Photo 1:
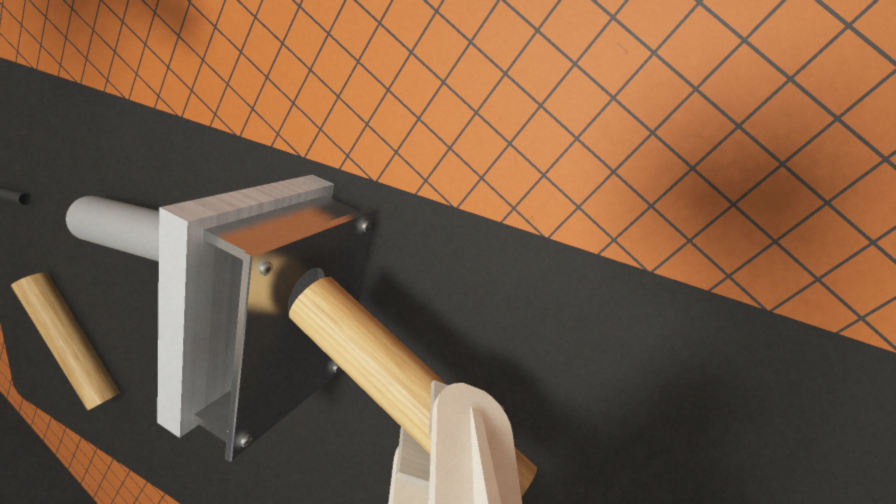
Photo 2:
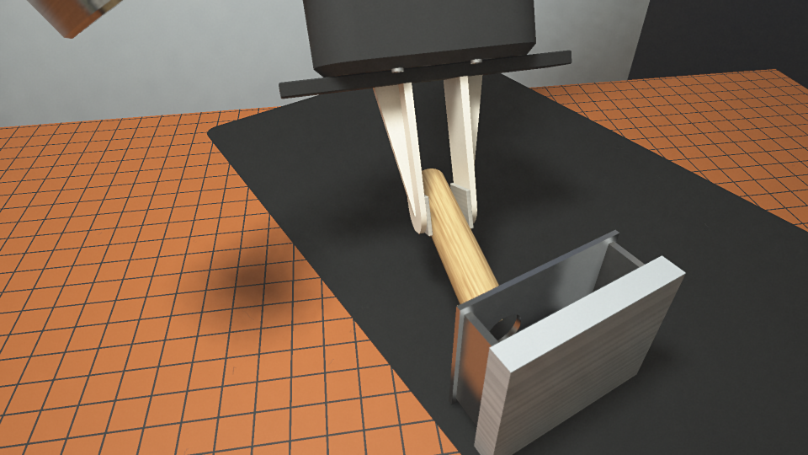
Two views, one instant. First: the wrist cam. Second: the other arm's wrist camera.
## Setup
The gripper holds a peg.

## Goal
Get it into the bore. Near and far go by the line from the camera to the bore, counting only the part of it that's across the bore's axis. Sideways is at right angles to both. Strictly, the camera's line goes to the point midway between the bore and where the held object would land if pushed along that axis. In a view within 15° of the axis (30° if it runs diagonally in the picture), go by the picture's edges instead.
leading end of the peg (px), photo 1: (311,298)
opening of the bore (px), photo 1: (307,292)
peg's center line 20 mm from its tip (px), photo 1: (356,340)
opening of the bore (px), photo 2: (499,327)
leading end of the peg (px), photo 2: (488,314)
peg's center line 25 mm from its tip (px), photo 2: (467,268)
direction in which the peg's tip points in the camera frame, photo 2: [0.26, 0.68, -0.68]
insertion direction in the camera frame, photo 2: [0.51, 0.56, -0.65]
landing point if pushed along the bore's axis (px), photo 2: (496,322)
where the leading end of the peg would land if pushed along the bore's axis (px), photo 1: (299,292)

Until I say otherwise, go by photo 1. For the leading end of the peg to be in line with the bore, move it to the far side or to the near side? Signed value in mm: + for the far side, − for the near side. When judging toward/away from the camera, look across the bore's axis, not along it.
4.3

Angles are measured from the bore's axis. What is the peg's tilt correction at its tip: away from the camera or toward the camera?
The tip needs 7° away from the camera.

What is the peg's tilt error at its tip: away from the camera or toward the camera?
The tip is off by 7° toward the camera.

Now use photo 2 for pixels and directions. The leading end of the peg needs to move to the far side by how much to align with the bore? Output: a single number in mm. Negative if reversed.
4.3
